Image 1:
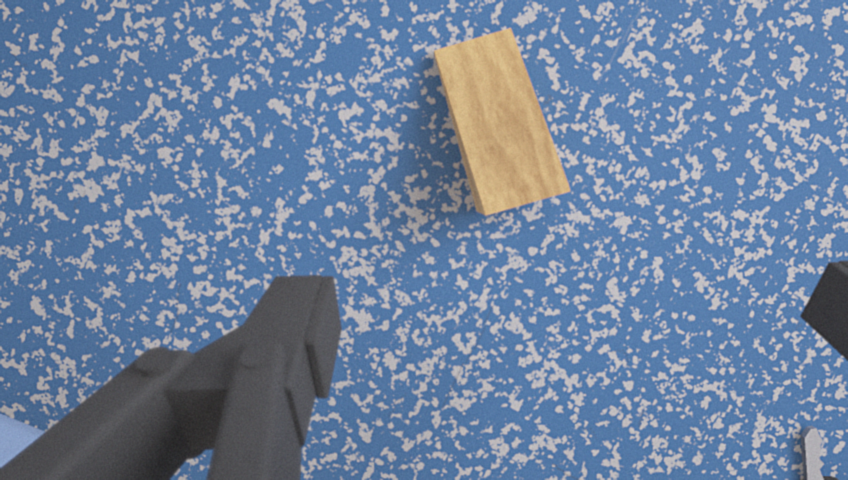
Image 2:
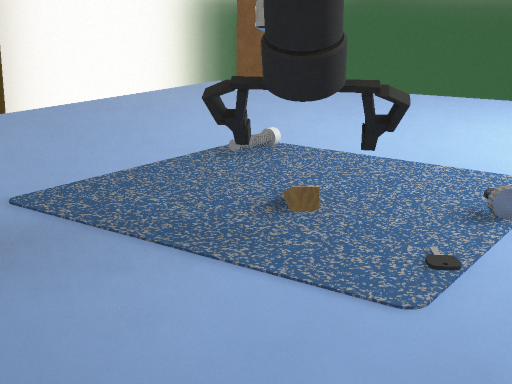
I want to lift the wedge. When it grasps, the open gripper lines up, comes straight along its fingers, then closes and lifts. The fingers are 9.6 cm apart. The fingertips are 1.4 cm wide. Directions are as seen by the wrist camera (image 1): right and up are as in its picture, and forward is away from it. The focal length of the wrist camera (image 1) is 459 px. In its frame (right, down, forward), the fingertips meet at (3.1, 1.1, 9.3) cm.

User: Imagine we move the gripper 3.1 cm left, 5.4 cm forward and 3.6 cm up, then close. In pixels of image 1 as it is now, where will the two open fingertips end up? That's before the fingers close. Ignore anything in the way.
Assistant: (274, 168) and (573, 160)

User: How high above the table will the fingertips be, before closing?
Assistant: 0.8 cm

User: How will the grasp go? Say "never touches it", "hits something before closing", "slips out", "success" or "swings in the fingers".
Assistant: success
